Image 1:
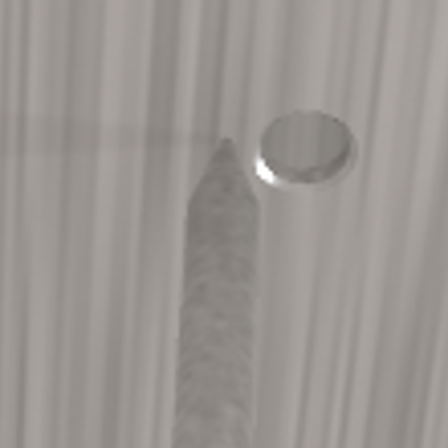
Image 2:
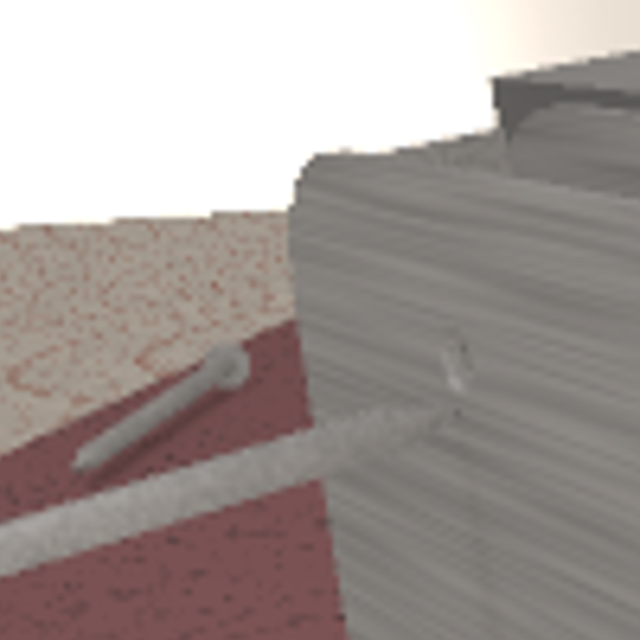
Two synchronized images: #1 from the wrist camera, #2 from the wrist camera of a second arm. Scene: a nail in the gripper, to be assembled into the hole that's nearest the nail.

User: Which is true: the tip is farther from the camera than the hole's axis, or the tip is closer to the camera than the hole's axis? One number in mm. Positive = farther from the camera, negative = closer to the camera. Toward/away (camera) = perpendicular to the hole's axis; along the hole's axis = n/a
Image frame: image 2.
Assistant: 2.2

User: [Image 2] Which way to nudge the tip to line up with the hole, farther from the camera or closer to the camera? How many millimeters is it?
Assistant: 2.2 mm closer

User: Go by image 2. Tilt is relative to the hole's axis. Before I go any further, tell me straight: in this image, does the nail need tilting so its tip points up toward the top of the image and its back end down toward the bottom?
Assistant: No

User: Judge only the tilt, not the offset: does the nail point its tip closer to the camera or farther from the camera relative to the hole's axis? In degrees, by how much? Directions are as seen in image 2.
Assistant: 1° closer

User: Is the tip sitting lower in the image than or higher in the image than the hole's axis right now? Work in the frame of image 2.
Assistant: lower
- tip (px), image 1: (226, 141)
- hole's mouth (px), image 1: (305, 153)
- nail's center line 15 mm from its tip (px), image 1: (219, 287)
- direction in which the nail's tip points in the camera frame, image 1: [0.05, -0.52, 0.86]
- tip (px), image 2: (457, 409)
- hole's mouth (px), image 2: (455, 358)
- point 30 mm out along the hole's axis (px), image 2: (178, 425)
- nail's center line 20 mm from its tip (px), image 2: (279, 464)
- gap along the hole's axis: 0.2 mm
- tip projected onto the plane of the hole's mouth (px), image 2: (459, 409)
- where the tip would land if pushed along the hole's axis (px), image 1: (226, 139)

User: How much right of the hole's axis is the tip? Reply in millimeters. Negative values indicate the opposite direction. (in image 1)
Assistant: -5.4

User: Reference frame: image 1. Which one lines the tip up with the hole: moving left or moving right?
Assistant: right

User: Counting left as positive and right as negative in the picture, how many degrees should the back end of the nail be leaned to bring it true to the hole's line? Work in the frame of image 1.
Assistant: -3°

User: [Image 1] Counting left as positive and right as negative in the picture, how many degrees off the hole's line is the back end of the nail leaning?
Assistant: 3°
